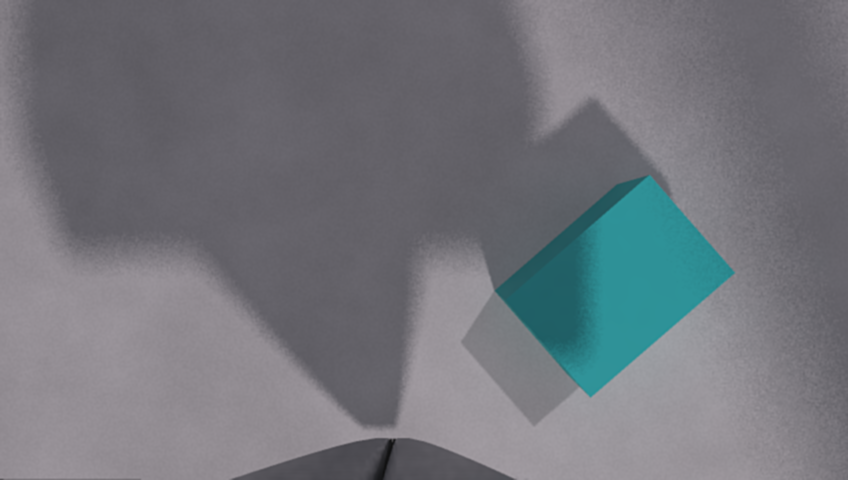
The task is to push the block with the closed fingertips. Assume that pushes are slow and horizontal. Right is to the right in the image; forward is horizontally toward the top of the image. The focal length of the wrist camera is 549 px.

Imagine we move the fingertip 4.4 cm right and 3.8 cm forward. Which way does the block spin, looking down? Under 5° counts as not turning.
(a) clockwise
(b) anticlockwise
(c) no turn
c
